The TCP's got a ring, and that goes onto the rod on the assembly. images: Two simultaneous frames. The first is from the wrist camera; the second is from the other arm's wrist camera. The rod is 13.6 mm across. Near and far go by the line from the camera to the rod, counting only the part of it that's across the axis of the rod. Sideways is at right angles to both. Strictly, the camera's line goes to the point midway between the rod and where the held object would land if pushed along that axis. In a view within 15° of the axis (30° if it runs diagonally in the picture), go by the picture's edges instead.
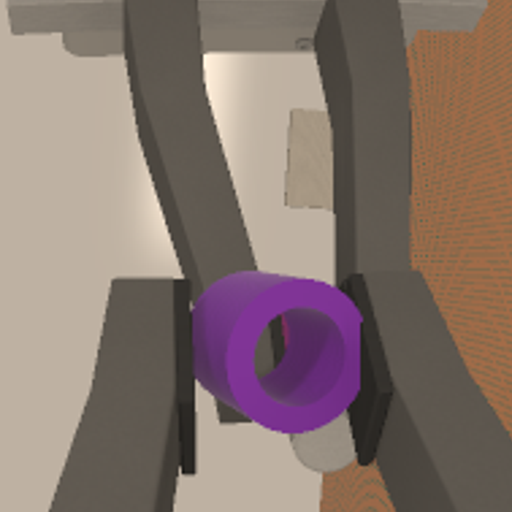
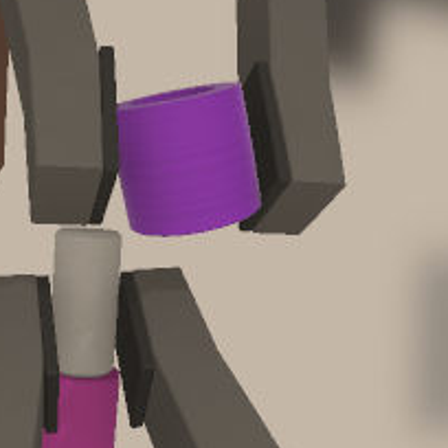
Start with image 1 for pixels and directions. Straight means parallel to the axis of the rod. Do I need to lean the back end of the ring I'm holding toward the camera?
No.
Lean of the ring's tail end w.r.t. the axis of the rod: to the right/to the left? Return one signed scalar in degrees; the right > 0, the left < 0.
18
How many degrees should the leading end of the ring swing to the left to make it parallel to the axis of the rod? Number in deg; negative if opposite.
-18
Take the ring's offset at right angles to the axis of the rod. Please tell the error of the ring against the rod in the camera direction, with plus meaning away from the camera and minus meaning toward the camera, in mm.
-27.0 mm
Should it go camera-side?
No.
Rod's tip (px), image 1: x=329, y=442
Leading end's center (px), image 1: x=248, y=338
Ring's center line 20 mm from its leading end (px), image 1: x=299, y=356
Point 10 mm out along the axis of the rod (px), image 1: x=340, y=466
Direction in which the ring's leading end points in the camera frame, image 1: [-0.38, 0.01, 0.92]
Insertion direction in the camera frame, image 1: [-0.11, -0.15, 0.98]
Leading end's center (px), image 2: x=195, y=214
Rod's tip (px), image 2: x=88, y=230
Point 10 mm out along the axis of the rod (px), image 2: x=91, y=180
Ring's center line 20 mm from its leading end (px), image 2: x=172, y=98
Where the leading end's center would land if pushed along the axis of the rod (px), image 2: x=193, y=245
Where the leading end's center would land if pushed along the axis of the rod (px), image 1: x=246, y=328
